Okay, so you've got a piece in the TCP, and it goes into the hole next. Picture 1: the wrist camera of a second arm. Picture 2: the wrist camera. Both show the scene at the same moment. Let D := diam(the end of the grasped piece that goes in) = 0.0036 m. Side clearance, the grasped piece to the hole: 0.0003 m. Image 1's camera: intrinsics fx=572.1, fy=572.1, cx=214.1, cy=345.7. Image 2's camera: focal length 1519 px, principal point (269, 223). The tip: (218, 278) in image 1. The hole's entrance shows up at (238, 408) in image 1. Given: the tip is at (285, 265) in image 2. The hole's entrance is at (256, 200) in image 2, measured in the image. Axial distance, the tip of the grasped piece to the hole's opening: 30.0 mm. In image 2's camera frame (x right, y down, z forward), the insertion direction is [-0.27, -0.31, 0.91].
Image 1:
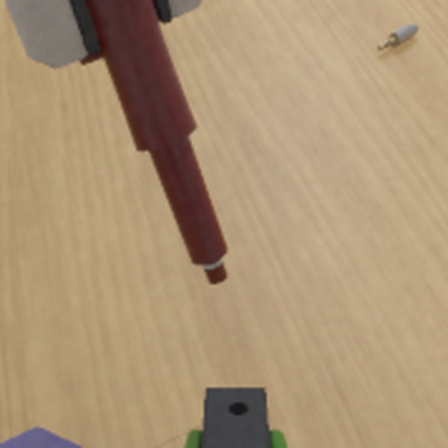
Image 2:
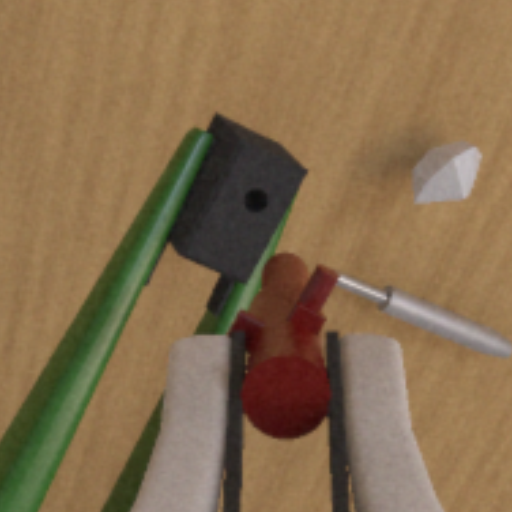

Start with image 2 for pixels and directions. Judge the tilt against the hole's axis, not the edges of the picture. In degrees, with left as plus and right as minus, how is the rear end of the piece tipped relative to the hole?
+16°
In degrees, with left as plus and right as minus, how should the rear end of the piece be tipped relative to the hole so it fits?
-16°
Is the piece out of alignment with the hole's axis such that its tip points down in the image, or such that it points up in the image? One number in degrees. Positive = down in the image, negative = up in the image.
5
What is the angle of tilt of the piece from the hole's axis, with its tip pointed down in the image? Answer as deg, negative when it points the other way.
5
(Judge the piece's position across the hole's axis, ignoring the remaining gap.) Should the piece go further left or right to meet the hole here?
right
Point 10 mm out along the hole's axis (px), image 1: (238, 368)
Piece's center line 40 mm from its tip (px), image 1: (125, 26)
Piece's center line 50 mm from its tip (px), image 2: (285, 386)
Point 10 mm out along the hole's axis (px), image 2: (272, 220)
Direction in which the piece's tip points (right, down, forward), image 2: [0.01, -0.24, 0.97]
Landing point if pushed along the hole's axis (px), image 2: (232, 202)
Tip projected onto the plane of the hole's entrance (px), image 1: (221, 414)
